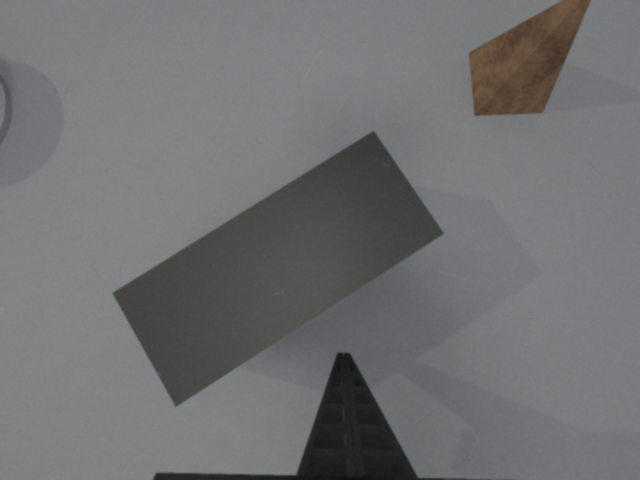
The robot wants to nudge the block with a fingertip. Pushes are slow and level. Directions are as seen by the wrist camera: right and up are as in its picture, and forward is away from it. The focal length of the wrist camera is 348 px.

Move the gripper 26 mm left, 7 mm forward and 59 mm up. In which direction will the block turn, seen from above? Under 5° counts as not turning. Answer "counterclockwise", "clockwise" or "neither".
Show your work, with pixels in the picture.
The push goes from [343, 358] to [292, 242].
In the picture, it goes mostly up.
The center of mass is at [287, 266].
The push's line passes right of the center of mass.
Pushing up, right of the center of mass, turns it counterclockwise.
Answer: counterclockwise
